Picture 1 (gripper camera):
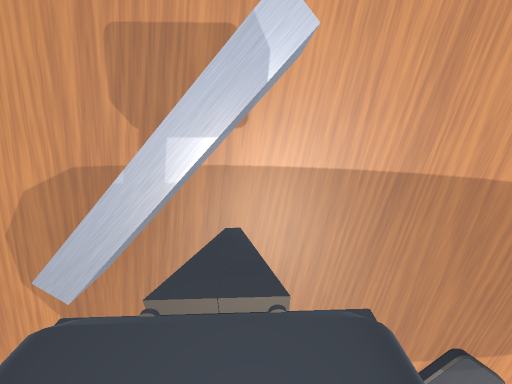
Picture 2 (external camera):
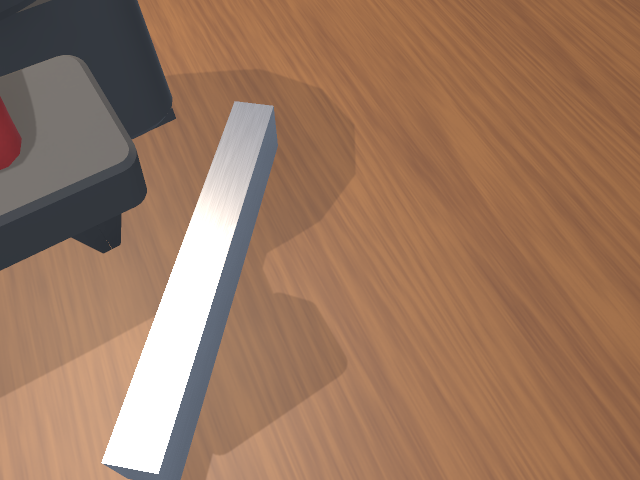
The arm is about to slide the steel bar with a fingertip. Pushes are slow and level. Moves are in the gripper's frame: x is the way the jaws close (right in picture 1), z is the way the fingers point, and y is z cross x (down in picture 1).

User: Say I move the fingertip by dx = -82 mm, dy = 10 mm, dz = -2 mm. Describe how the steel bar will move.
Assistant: It slides, and turns clockwise by about 10° (seen from above).

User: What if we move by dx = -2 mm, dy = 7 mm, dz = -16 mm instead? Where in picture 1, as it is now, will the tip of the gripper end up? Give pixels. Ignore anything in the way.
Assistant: (228, 260)
